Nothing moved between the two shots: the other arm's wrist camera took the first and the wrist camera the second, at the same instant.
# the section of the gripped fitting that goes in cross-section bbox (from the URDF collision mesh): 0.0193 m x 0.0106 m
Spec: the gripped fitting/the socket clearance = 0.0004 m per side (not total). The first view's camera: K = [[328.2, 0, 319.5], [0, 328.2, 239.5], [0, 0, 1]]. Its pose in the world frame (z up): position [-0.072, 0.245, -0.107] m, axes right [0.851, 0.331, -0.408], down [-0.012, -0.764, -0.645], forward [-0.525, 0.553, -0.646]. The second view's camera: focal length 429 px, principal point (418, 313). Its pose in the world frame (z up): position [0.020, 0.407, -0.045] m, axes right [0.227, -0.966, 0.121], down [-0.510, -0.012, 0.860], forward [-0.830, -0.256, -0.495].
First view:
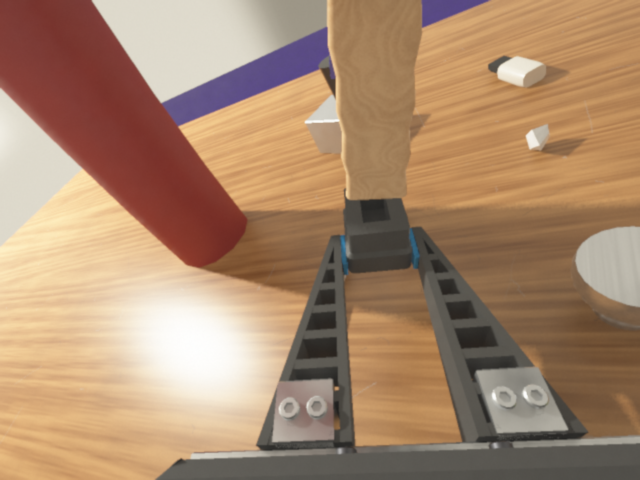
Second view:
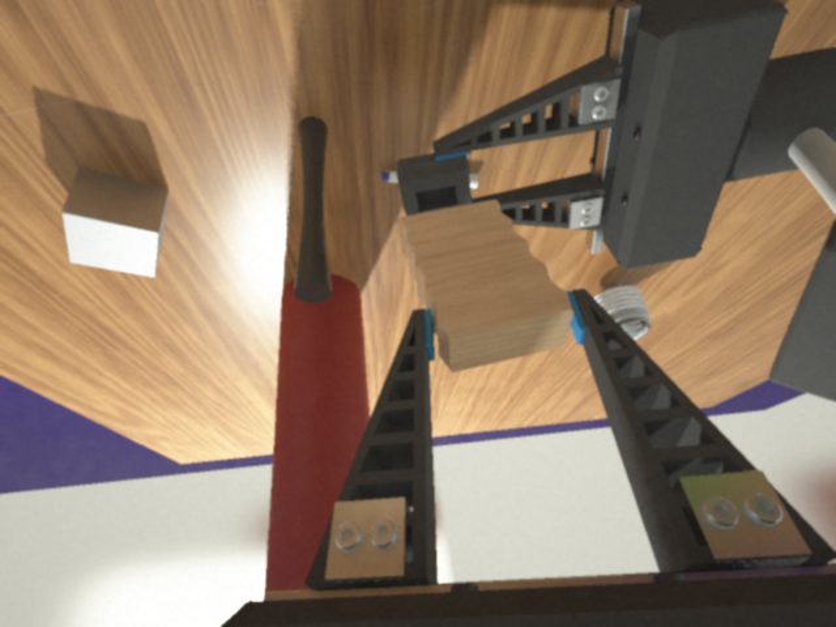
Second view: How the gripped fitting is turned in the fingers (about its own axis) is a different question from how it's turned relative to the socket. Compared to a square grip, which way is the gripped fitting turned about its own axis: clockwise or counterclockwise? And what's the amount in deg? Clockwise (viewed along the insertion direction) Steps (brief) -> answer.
Across its tip, its midline runs from (424, 220) to (462, 213)
Square in the fingers, that would run from (424, 222) to (462, 211)
So it's rolled about 6° clockwise
Final answer: 6° clockwise

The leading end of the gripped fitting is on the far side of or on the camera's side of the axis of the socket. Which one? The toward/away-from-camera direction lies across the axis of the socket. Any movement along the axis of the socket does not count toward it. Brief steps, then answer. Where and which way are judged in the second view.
The second view: tip at (443, 217), socket at (437, 199)
The first view: tip at (375, 172), socket at (374, 206)
Let g be the gap along the axis, d the offset away from the second view's camera, and s the offset to the right in the second view
s ≈ 1.7 mm
In the second view it looks 8.5 mm out along the axis: 0.5 g + 0.87 d - 0.01 s = 8.5
In the first view it looks 13.4 mm out along the axis: 0.78 g - 0.07 d - 0.62 s = 13.4
Solving: g = 18.5 mm, d = -0.8 mm
Final answer: Camera's side

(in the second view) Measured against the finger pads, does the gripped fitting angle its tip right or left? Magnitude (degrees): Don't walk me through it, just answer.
13° left

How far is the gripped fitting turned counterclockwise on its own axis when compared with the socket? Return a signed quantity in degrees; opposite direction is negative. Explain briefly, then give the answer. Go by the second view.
Across its tip, its midline runs from (424, 220) to (462, 213)
Matched to the socket, that would run from (424, 222) to (462, 211)
So it's rolled about 6° clockwise
Final answer: -6

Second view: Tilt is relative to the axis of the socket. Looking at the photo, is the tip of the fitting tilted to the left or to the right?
To the left.
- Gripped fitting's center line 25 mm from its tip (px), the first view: (374, 116)
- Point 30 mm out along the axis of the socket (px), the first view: (371, 143)
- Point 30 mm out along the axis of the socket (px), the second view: (442, 233)
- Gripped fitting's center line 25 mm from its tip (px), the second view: (459, 246)
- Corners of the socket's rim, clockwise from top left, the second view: (415, 192), (455, 185), (458, 205), (419, 212)
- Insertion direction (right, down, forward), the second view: [-0.05, -0.70, 0.71]
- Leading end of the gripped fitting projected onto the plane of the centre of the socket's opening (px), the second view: (440, 197)
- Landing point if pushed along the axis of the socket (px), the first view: (376, 208)

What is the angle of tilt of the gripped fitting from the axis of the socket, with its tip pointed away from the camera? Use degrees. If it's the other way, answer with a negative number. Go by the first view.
+10

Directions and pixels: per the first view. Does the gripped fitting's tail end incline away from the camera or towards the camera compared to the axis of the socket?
Towards

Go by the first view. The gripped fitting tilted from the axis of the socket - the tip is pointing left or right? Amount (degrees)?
1° left
